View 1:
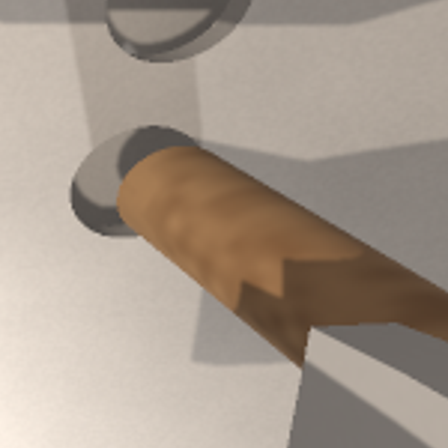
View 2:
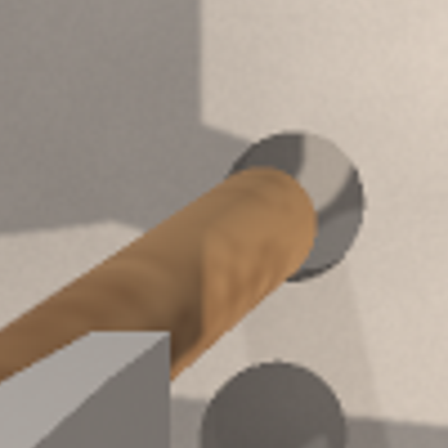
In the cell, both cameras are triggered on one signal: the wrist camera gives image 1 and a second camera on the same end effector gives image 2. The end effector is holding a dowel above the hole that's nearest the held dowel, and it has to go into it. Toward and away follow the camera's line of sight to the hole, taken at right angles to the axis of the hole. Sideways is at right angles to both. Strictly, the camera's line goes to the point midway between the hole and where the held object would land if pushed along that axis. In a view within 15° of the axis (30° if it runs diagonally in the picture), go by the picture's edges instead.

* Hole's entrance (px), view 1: (137, 183)
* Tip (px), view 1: (171, 191)
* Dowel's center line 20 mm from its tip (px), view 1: (312, 291)
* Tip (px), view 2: (258, 227)
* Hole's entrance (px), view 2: (291, 206)
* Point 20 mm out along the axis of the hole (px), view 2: (175, 296)
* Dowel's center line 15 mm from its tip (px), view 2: (168, 296)
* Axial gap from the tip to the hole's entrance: 3.6 mm
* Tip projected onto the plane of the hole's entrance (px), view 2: (276, 213)
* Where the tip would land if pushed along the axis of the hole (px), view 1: (151, 177)

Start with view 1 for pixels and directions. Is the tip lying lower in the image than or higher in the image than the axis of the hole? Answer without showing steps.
Higher

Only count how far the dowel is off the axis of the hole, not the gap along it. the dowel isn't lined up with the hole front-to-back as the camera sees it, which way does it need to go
forward, toward the camera

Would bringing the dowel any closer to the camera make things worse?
No
